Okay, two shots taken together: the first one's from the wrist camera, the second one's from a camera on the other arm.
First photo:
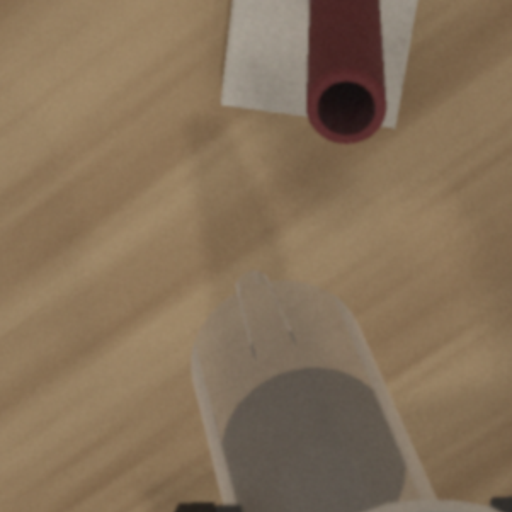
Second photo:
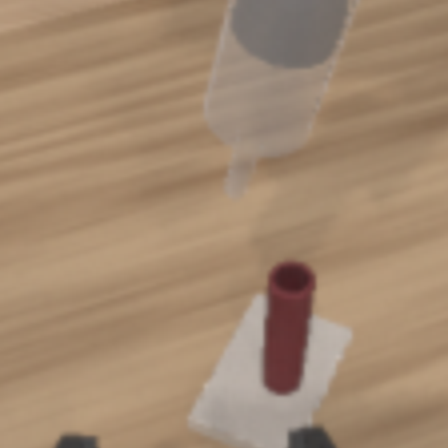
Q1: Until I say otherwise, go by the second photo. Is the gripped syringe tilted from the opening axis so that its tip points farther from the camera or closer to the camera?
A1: Closer

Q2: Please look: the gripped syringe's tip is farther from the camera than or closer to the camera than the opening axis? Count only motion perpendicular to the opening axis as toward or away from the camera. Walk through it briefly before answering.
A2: The second photo: tip at [234, 191], opening at [292, 278]
The first photo: tip at [252, 285], opening at [346, 108]
Let g be the gap along the axis, d the offset away from the second photo's camera, and s the offset to the right in the second photo
s ≈ -11.2 mm
In the second photo it looks 13.2 mm out along the axis: 0.6 g + 0.8 d + 0.04 s = 13.2
In the first photo it looks 17.9 mm out along the axis: 0.4 g - 0.9 d - 0.19 s = 17.9
Solving: g = 29.0 mm, d = -4.7 mm
=> Closer

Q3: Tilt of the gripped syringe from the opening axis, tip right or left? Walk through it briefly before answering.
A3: Tip at [234, 191]
30 mm back along its center line: [279, 45]
If it were straight, that would be at [236, 44]
The difference has a component of 42.1 px right
At about 7.16 px/mm, that's 42.1 / 7.16 = 5.9 mm
Its rear end leans asin(5.9 / 30) = 11° that way, so its tip points left
=> Left

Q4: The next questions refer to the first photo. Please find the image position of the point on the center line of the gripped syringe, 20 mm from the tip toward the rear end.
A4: [284, 376]

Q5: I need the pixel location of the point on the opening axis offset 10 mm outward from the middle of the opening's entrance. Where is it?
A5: [347, 145]

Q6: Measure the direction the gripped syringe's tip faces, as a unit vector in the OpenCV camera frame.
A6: [-0.22, -0.47, 0.85]

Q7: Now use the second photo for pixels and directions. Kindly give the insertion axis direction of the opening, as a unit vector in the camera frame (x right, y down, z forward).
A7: [0.01, 0.53, 0.85]

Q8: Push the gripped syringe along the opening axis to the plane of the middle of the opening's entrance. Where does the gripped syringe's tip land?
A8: [232, 295]

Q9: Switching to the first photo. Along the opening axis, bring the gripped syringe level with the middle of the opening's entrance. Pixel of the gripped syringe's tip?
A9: [262, 164]

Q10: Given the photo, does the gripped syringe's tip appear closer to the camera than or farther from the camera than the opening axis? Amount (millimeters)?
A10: 7.4 mm farther
